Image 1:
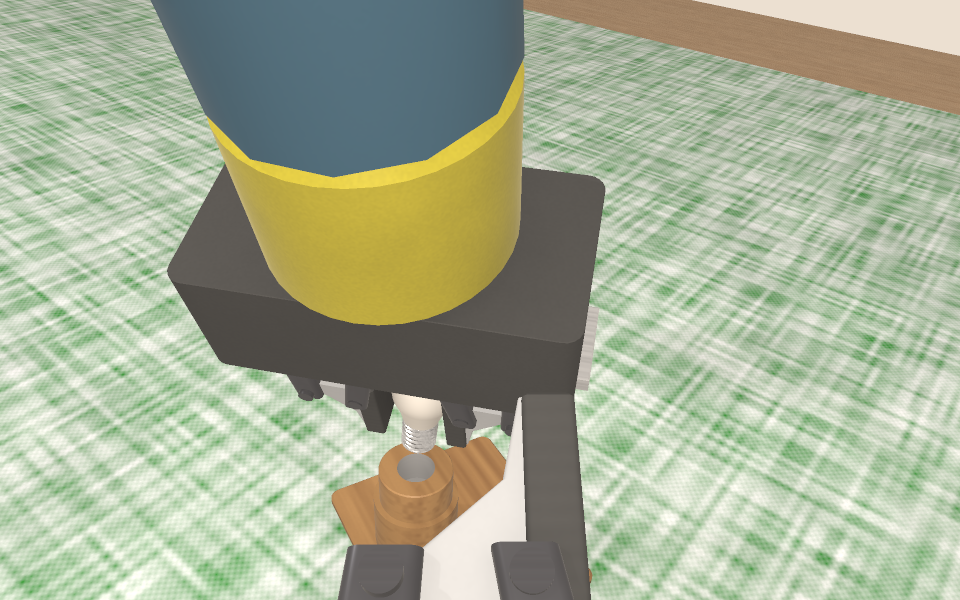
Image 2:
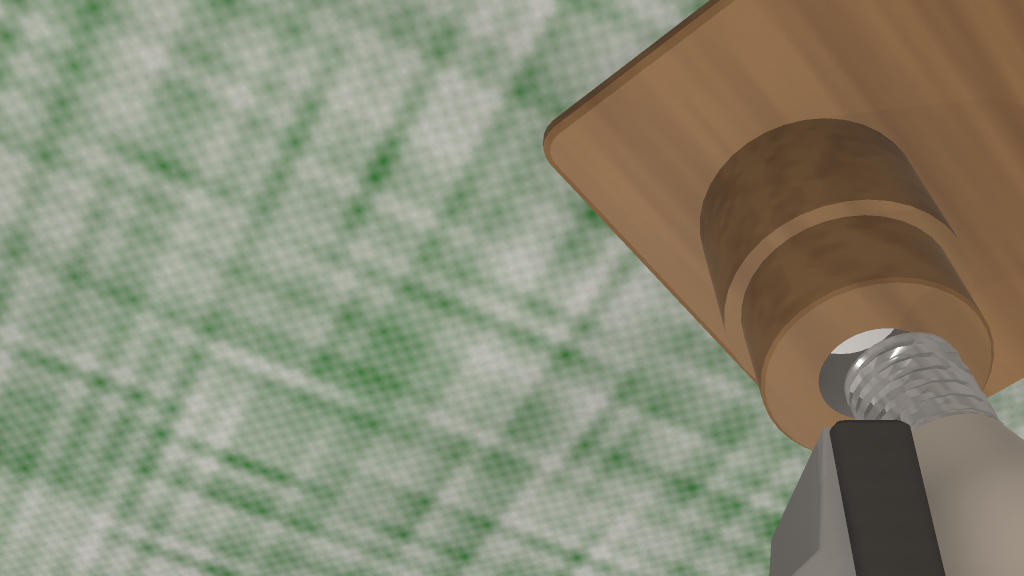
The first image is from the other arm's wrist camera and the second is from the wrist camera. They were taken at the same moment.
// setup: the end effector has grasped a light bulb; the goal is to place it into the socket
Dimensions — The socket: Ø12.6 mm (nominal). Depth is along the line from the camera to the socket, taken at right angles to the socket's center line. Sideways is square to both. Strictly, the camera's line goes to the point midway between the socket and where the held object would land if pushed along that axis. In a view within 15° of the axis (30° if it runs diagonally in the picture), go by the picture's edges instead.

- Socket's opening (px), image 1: (416, 467)
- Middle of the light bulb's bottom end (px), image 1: (418, 440)
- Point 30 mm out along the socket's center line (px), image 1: (415, 400)
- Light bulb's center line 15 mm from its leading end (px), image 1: (421, 409)
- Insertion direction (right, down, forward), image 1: [-0.05, 0.82, 0.57]
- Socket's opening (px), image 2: (877, 375)
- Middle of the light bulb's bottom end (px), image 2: (899, 374)
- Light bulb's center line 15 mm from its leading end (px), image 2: (960, 485)
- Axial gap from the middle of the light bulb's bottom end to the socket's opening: 0.7 cm
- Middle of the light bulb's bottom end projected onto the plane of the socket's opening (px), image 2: (880, 333)
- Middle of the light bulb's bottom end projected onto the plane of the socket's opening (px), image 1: (418, 454)
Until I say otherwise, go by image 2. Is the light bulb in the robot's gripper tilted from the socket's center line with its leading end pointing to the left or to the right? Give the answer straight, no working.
Left
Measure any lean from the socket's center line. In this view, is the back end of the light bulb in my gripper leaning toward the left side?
No
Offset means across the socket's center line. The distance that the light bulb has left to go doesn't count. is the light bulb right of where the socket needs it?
yes
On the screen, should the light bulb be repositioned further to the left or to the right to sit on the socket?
It should be repositioned further to the left.
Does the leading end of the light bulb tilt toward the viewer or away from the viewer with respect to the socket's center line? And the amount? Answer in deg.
Toward, 5 degrees
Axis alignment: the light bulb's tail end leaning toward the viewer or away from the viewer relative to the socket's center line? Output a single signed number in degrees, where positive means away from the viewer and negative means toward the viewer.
+5
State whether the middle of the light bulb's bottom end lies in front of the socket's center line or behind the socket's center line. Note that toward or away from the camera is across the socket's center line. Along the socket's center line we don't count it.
In front
